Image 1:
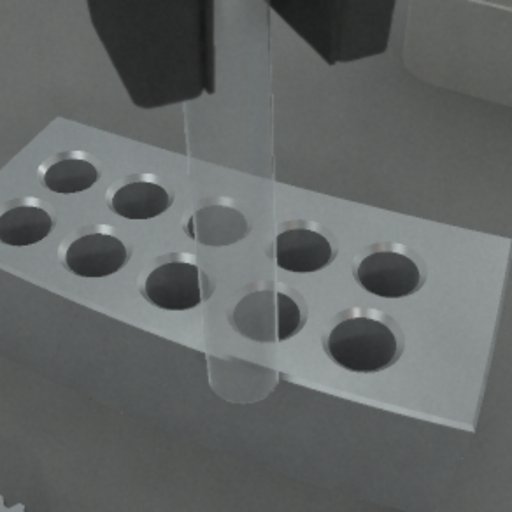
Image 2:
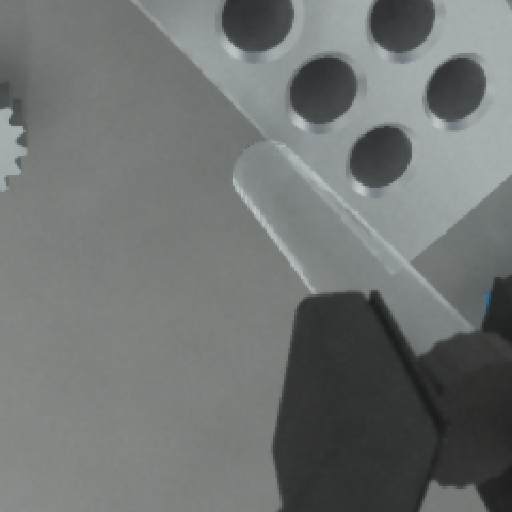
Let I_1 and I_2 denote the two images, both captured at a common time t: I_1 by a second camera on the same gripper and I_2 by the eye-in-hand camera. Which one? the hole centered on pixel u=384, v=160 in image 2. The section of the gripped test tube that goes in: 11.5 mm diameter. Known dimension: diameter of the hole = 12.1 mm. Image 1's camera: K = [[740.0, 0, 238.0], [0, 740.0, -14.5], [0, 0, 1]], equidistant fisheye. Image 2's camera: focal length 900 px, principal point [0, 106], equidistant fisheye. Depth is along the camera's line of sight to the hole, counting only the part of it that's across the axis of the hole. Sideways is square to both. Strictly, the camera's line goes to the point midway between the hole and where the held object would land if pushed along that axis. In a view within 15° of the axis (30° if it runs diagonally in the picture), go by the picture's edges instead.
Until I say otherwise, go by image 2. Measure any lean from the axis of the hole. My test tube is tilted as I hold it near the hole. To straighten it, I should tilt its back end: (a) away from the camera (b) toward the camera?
a

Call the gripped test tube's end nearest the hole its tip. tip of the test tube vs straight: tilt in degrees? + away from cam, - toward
+7.2°

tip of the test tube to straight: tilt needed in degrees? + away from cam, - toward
-7.2°

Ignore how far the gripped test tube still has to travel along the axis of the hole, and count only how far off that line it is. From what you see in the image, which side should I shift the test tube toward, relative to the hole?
The right

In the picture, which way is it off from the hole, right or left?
left

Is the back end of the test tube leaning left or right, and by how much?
Right, 6.6°

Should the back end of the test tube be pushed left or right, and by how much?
Left, 6.6°
